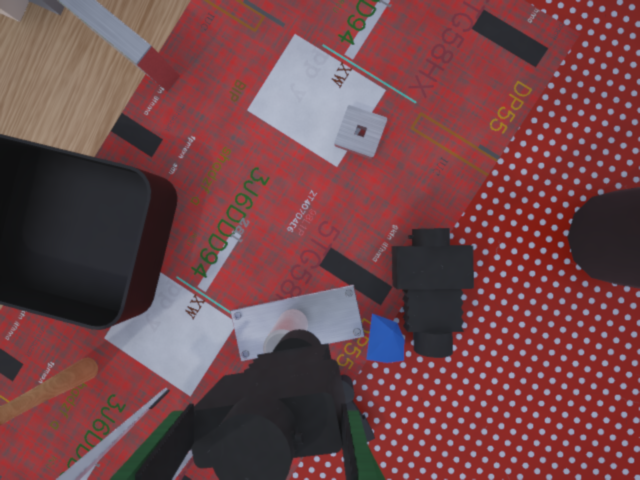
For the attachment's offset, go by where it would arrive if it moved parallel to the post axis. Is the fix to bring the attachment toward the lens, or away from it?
Away from the lens, 4.4 mm.
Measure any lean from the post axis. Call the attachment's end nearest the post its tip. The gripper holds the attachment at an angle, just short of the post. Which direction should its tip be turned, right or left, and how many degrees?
Left, 4.2 degrees
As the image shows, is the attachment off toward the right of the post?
Yes
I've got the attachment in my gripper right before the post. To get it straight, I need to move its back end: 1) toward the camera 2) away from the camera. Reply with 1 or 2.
1
